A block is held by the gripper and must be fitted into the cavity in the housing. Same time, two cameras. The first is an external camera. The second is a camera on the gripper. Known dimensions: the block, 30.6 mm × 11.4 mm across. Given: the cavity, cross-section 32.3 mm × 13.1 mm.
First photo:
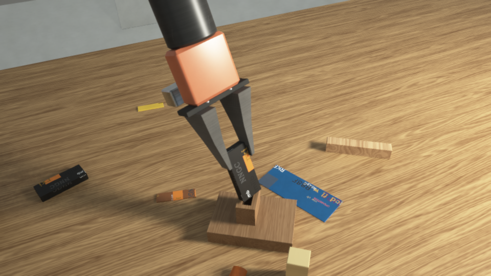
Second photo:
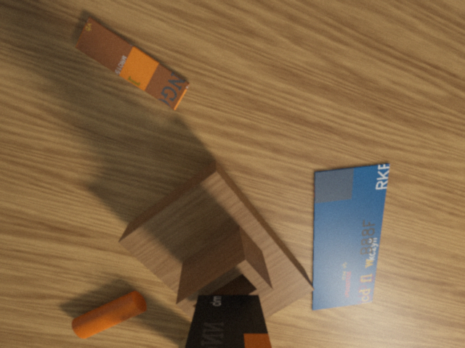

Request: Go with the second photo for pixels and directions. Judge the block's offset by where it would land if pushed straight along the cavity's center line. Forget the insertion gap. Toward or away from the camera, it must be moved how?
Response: Toward the camera

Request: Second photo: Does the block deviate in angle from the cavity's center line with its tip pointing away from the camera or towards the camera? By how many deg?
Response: 21° away

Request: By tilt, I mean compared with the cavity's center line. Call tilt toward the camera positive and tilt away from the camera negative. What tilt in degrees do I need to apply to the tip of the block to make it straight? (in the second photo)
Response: +21°

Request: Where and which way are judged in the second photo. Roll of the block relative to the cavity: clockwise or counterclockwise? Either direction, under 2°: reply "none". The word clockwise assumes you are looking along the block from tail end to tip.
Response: Clockwise

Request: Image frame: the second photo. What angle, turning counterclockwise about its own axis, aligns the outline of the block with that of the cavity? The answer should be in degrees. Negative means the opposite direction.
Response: 38

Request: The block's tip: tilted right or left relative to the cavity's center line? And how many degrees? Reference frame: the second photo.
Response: 2° right

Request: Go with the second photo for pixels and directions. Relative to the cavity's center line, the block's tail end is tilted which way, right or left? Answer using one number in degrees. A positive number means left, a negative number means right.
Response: 2
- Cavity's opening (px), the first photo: (248, 195)
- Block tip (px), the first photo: (250, 194)
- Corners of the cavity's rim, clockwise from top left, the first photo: (245, 186), (255, 187), (251, 205), (241, 204)
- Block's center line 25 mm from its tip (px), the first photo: (244, 179)
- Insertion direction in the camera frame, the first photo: [0.03, 0.78, 0.63]
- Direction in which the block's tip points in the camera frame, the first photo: [0.31, 0.86, 0.40]
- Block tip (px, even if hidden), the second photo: (228, 305)
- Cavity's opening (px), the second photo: (224, 297)
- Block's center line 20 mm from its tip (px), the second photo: (228, 328)
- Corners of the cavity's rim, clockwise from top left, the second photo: (192, 305), (242, 273), (257, 289), (207, 319)
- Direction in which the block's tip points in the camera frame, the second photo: [-0.01, 0.01, 1.00]
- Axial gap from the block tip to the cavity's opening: 2.8 mm
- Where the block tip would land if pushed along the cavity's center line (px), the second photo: (228, 300)
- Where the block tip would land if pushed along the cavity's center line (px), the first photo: (250, 196)
